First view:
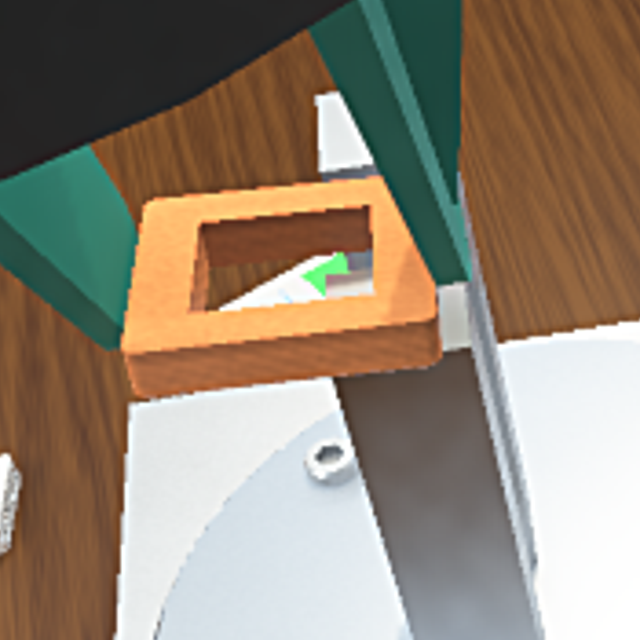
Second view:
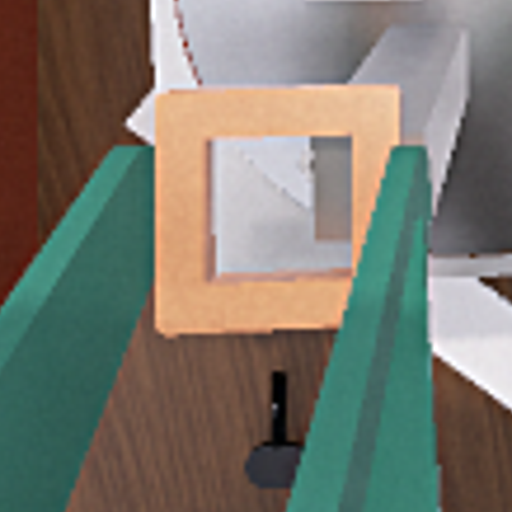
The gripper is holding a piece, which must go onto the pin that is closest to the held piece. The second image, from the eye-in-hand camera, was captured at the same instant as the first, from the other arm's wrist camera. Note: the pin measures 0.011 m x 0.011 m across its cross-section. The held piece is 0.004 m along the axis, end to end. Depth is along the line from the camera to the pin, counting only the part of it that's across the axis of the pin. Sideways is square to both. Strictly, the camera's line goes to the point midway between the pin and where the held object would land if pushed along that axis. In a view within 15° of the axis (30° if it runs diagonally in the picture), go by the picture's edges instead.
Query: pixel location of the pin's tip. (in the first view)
(396, 310)

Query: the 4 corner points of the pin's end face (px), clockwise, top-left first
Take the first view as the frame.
(324, 275), (460, 253), (471, 346), (328, 369)

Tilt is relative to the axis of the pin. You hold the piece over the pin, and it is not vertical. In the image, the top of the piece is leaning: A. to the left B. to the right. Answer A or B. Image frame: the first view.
B

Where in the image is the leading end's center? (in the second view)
(286, 201)

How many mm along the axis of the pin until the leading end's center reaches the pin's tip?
2.6 mm

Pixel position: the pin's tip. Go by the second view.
(369, 188)

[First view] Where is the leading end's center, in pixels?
(293, 303)

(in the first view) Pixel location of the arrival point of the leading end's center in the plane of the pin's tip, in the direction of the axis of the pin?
(301, 327)

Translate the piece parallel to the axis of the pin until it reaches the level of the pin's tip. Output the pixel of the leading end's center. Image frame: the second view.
(292, 192)

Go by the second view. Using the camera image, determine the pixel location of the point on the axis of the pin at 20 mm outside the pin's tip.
(330, 269)

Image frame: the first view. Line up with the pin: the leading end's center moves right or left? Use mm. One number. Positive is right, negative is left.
7.4

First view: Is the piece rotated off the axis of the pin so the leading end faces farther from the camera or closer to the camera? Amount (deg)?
closer, 9°

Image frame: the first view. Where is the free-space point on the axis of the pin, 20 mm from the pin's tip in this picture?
(341, 103)
